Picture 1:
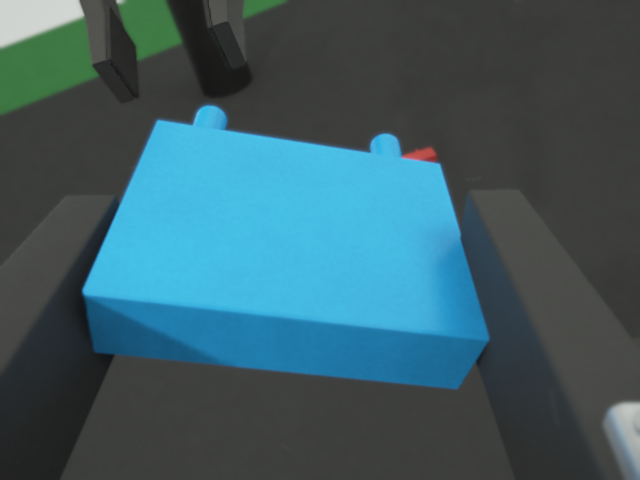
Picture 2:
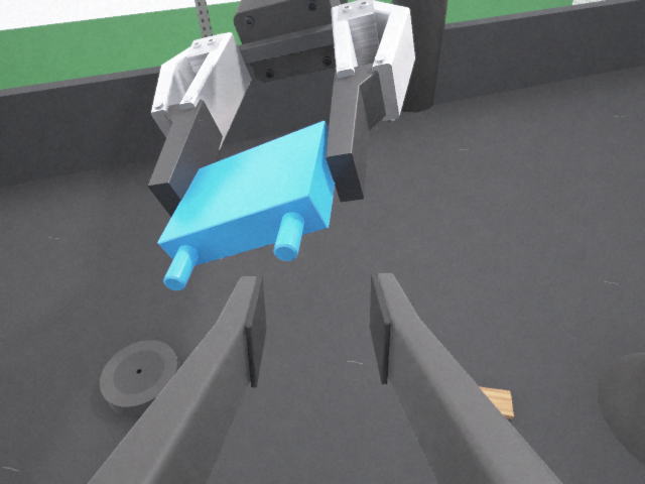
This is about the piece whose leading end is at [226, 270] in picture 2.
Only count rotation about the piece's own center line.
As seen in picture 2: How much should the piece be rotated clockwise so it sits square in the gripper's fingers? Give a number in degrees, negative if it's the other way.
11
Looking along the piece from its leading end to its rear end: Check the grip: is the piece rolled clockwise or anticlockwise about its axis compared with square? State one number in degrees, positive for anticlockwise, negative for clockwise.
11
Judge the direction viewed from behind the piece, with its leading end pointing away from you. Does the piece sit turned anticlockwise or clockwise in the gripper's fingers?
clockwise
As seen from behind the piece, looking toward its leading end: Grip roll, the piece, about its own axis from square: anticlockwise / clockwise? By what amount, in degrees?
clockwise, 11°
